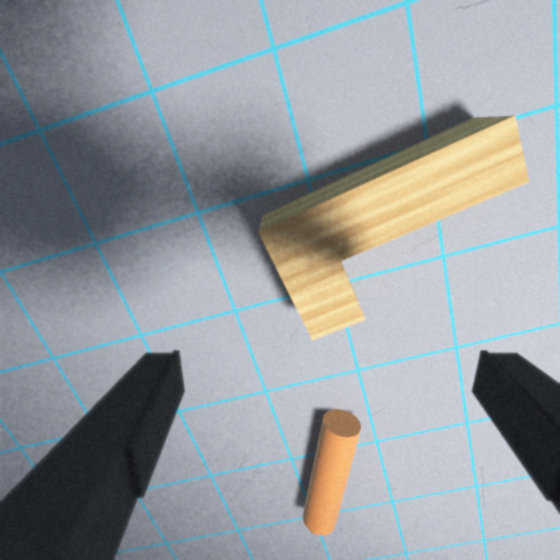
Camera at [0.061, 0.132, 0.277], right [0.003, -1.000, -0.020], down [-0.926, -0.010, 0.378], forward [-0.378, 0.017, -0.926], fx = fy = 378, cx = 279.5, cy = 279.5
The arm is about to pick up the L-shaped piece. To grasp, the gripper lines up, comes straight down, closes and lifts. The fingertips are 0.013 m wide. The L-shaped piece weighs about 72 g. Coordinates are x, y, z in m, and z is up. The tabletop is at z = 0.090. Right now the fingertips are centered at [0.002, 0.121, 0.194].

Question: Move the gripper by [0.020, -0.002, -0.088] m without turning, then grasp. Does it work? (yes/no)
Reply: no
